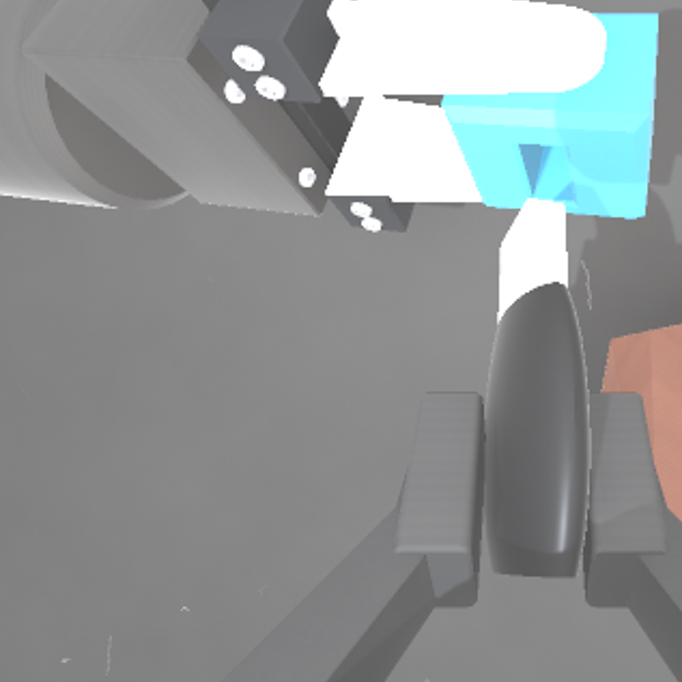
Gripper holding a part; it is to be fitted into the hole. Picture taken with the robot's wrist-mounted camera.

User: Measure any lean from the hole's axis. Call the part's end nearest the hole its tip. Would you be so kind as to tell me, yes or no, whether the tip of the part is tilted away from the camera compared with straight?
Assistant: Yes
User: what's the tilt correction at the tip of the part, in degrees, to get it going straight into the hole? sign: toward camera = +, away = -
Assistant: +2°
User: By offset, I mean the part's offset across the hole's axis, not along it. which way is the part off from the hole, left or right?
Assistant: left
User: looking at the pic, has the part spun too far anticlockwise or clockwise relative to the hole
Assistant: clockwise
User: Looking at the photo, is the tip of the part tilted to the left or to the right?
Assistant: To the left.
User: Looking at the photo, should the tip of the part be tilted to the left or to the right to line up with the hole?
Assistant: To the right.
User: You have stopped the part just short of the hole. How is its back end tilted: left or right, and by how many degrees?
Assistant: Right, 10°
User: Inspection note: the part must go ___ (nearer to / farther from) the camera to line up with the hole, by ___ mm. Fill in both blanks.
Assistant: Farther from, 8 mm
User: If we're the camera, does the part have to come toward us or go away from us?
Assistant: away from us
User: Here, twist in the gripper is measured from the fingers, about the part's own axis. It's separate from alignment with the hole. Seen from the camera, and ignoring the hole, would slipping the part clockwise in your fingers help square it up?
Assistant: No
